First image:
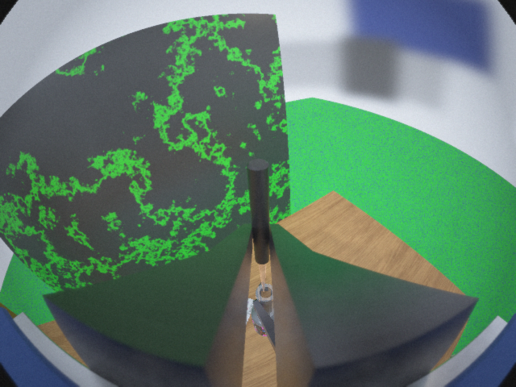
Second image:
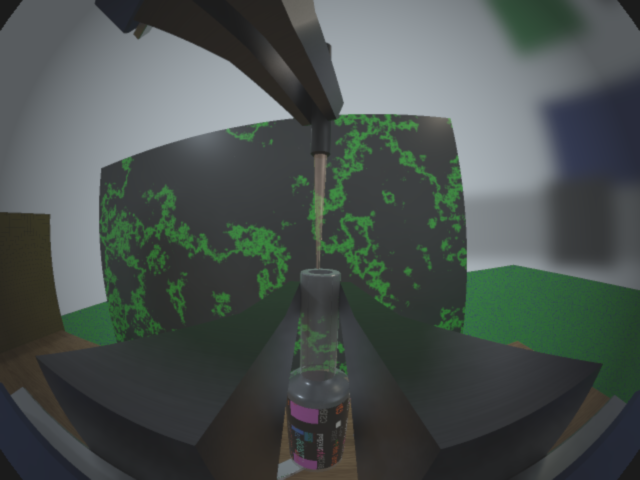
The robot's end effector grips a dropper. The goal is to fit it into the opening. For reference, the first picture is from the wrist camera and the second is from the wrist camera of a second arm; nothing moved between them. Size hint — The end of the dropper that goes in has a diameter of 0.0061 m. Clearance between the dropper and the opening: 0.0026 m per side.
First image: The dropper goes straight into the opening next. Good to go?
Yes. It's lined up and straight, so push it straight in.
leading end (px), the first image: (263, 291)
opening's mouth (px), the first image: (265, 292)
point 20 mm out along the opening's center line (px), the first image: (265, 282)
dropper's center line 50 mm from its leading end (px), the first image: (262, 261)
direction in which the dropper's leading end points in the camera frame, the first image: [0.04, 0.80, 0.60]
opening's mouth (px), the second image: (320, 271)
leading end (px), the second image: (317, 268)
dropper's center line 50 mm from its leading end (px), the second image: (320, 162)
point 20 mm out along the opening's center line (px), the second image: (321, 228)
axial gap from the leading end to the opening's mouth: 1 mm
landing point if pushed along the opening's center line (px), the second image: (317, 271)
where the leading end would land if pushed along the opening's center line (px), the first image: (263, 291)
